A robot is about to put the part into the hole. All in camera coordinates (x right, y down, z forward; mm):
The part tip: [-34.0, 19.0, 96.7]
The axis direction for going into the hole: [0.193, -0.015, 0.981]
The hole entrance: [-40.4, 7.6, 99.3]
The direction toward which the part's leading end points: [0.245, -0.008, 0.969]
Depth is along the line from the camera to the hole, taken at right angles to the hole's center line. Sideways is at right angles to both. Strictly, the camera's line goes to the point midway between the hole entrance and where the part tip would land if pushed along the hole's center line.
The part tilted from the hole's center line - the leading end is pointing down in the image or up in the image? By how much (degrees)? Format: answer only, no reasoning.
Down, 1°

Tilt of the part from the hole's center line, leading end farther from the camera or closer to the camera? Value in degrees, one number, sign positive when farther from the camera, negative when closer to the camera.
-3

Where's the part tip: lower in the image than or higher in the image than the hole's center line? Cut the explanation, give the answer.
Lower

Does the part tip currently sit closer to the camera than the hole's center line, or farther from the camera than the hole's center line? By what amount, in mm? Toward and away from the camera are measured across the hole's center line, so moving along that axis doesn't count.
Closer, 3.7 mm
